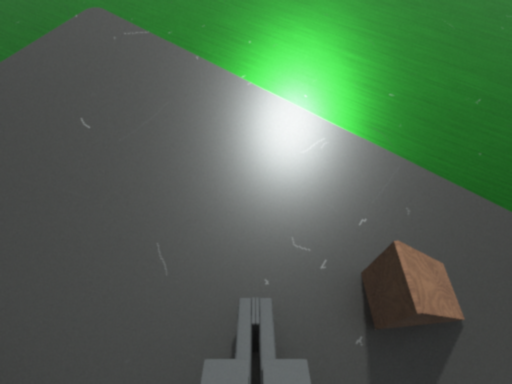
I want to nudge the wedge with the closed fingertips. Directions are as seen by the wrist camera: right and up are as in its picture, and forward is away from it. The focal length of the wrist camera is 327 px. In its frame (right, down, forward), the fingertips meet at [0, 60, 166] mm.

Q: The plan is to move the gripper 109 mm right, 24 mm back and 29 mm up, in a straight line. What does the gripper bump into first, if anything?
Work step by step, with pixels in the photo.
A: Path of the gripper's tip: [255, 311] to [507, 263]
Height above the table: 9 mm to 45 mm
After 55 mm, a finger hits the wedge at [417, 312].
Answer: The wedge

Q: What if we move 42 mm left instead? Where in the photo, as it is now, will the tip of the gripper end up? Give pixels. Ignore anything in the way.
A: [172, 311]

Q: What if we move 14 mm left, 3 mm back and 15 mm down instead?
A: [226, 344]

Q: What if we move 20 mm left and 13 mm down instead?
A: [216, 336]

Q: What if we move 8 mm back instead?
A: [255, 317]
